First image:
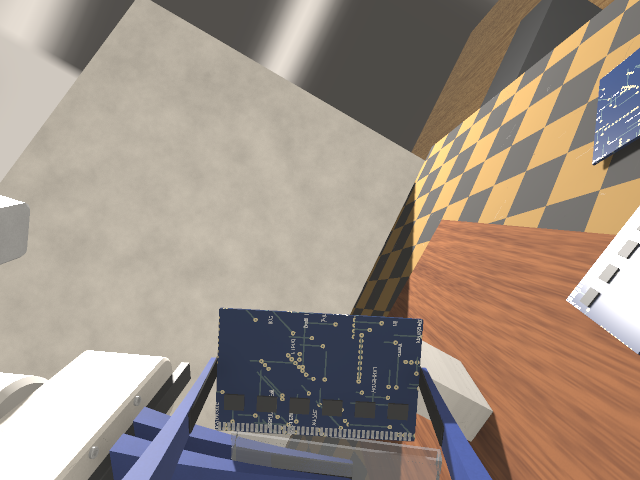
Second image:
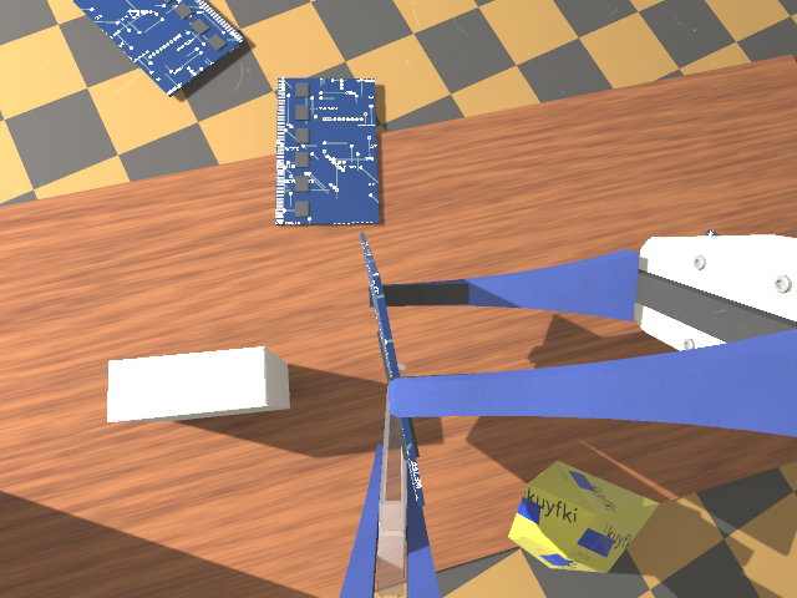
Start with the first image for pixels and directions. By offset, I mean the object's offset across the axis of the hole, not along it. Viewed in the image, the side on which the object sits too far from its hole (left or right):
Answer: Left
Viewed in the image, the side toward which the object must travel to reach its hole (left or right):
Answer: Right
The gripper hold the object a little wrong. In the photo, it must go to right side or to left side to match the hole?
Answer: Right side
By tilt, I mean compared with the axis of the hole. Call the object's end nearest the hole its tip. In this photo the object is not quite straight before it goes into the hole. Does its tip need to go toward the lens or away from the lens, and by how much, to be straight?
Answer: Away from the lens, 12°
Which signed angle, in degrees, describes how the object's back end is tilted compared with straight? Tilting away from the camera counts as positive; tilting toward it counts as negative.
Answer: +12°
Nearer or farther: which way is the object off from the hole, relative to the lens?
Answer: Nearer
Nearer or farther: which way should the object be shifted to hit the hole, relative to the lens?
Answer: Farther
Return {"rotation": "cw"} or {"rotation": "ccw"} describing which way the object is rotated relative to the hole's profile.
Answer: {"rotation": "ccw"}
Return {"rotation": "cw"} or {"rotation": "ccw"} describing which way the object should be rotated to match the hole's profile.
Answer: {"rotation": "cw"}
